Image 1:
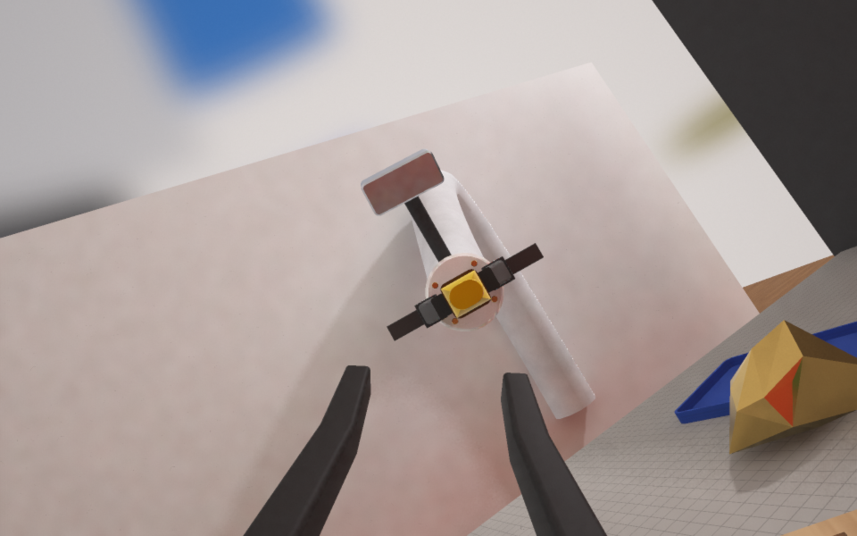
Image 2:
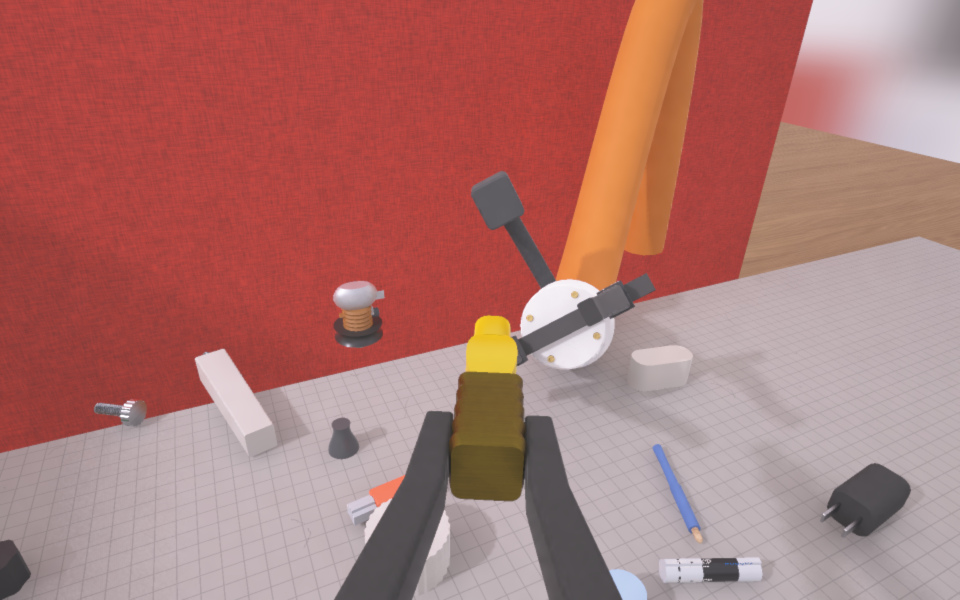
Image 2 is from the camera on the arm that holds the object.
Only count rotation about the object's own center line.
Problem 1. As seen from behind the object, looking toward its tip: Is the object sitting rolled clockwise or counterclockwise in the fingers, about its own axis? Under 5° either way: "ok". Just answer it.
ok

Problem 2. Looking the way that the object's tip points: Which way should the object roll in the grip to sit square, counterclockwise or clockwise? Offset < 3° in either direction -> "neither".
neither

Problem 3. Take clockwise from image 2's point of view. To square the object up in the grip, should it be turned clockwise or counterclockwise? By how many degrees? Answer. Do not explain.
0°
